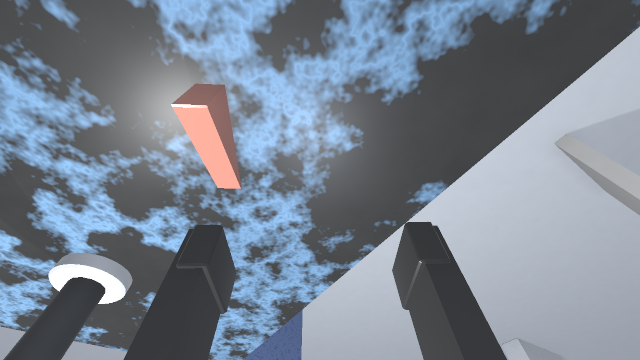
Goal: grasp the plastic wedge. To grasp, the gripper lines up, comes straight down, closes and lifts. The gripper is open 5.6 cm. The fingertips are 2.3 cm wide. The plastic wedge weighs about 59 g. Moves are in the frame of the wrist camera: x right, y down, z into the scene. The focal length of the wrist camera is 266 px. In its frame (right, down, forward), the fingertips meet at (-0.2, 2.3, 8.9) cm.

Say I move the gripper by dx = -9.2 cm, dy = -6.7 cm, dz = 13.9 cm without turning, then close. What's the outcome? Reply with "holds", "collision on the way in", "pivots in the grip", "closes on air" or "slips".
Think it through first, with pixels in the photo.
Open fingertips: (177, 129) and (243, 129)
Their height above the table: 1.5 cm
Way in: clear.
The fingers overlap it by 2.3 cm from their tips.
Width at the pads: 2.4 cm
Once gripped, the pads press on it head-on.
Weight: about 59 g
Center of mass: (213, 134), 0.5 cm horizontally from the middle of where it's gripped
The pads can hold that.
Answer: holds

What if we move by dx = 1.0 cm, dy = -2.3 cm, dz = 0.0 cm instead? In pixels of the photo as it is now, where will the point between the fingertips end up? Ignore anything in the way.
(343, 182)

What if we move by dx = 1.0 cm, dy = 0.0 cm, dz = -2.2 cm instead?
(352, 272)

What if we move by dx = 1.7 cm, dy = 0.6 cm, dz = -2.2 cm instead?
(379, 295)

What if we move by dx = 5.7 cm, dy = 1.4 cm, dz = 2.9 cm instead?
(443, 264)
